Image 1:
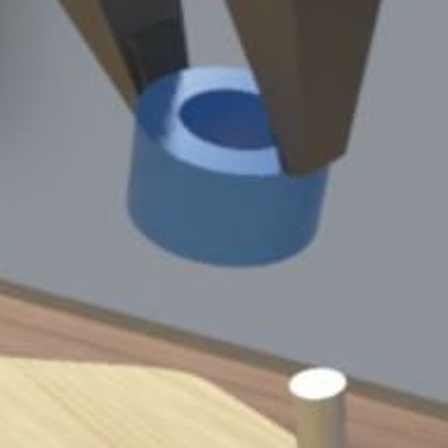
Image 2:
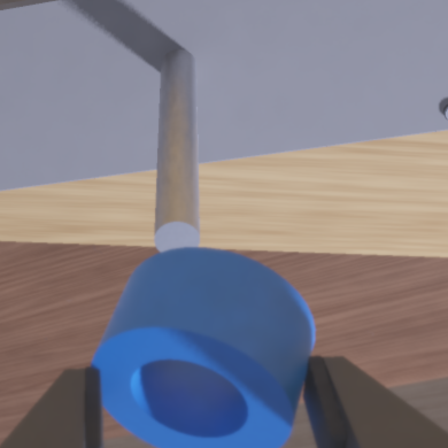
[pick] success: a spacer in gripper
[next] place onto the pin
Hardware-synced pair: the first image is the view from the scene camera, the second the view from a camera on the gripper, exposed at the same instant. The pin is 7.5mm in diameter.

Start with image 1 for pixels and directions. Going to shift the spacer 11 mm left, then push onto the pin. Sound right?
No. That move goes the wrong way. Tilt the spacer's tail end 13 degrees left and 10 degrees away from the camera, pivoting on its leading end. Move the spacer 11 mm right. Then push it straight on.
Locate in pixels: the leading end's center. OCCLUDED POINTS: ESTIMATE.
(222, 211)
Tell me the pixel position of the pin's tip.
(317, 383)
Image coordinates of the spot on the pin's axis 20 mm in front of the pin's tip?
(307, 256)
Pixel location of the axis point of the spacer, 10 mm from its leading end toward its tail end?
(232, 147)
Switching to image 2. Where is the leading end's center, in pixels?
(217, 317)
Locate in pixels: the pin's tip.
(177, 239)
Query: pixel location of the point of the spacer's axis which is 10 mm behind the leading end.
(197, 373)
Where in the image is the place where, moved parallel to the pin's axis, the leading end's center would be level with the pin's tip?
(212, 193)
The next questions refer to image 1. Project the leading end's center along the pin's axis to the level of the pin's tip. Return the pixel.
(242, 394)
